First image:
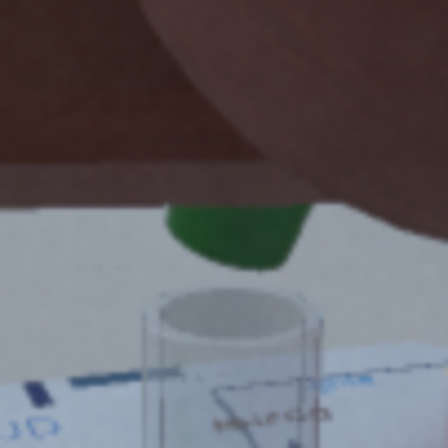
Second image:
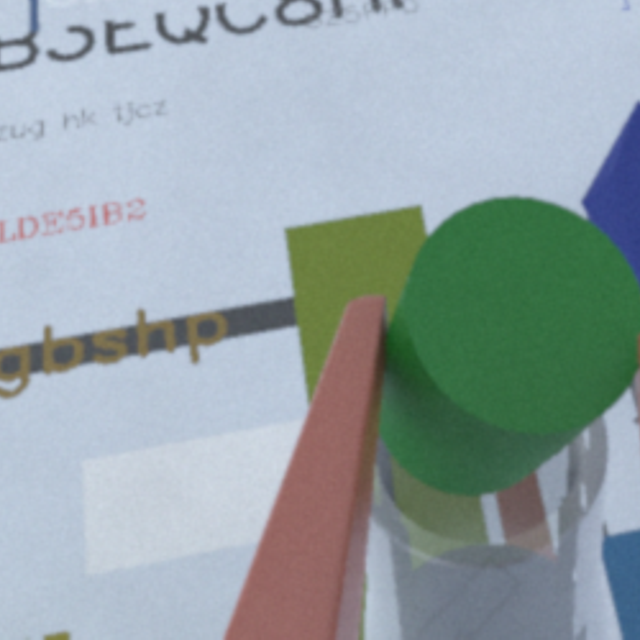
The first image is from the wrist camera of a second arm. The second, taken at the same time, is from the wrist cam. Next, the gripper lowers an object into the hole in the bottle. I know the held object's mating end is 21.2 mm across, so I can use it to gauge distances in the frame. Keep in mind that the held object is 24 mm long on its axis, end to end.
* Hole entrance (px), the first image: (232, 313)
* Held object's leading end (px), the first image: (227, 237)
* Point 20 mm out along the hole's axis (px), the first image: (234, 185)
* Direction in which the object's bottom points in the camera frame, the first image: [-0.31, 0.80, 0.51]
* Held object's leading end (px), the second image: (465, 400)
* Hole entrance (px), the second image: (479, 443)
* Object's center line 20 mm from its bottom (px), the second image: (517, 326)
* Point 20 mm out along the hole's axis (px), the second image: (475, 344)
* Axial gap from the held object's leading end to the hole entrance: 12.7 mm
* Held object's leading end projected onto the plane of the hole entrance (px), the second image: (468, 461)
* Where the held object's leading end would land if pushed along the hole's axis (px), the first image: (226, 318)
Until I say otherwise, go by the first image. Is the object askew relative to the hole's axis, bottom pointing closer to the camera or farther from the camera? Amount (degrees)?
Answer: Farther, 8 degrees
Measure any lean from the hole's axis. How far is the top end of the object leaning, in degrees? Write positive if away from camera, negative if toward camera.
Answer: -8°
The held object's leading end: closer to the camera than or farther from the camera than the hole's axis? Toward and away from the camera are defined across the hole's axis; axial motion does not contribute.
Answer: Closer
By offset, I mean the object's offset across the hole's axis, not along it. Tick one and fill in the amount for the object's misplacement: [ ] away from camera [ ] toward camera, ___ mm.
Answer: Toward camera, 2.2 mm
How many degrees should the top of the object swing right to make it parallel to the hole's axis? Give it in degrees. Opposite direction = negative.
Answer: -16
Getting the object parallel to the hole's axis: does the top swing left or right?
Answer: Left
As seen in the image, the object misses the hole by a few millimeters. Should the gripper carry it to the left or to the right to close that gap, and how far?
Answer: To the right, 0.9 mm
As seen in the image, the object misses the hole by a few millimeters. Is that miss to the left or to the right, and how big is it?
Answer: To the left, 0.9 mm
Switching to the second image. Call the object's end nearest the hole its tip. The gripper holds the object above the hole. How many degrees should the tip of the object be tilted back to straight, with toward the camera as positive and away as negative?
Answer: +10°
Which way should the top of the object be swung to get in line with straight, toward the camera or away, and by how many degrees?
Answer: Away from the camera, 10°
